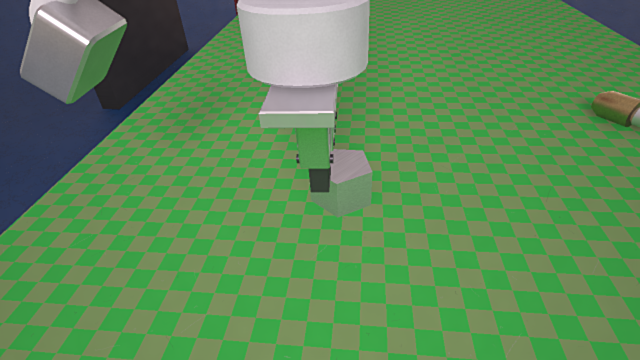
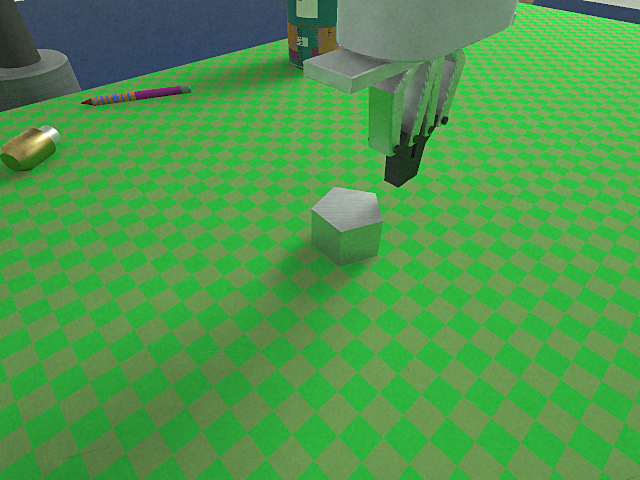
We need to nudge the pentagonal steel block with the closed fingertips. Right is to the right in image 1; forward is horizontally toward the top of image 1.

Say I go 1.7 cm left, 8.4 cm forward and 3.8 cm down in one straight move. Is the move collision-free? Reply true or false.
false
